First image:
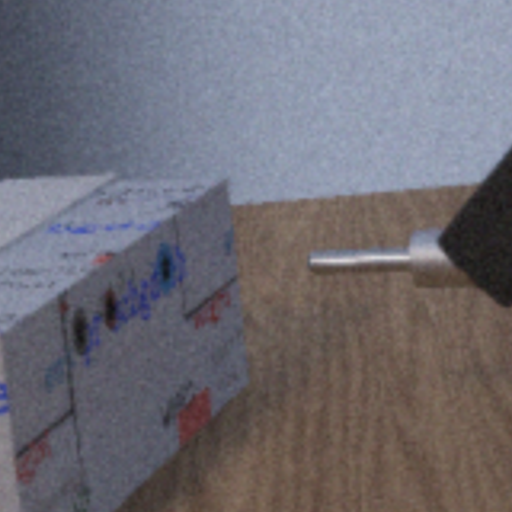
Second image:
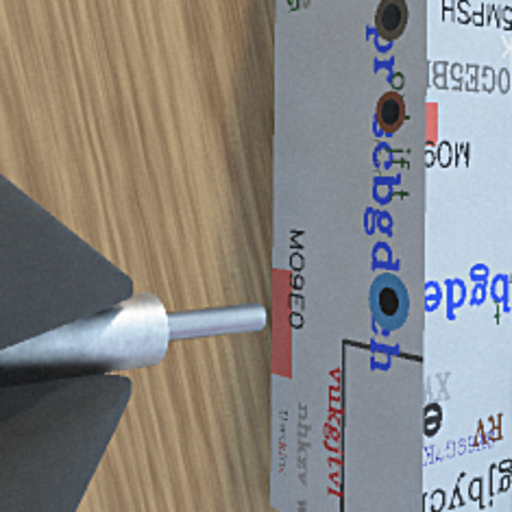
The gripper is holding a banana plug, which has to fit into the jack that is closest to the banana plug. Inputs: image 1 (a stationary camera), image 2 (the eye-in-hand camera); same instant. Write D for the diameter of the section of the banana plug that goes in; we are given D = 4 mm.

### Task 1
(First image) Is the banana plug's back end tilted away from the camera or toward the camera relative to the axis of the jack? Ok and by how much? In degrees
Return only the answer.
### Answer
0°
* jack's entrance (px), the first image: [165, 268]
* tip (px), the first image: [309, 263]
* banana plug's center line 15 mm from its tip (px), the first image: [398, 260]
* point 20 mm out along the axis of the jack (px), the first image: [280, 264]
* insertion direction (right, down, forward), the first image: [-0.92, 0.07, 0.38]
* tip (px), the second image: [260, 316]
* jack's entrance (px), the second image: [388, 301]
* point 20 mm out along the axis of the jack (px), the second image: [289, 312]
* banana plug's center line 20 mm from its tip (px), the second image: [136, 330]
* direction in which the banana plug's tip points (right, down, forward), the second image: [0.79, 0.01, 0.61]
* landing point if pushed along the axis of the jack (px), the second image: [388, 301]
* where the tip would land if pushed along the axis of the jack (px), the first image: [165, 268]
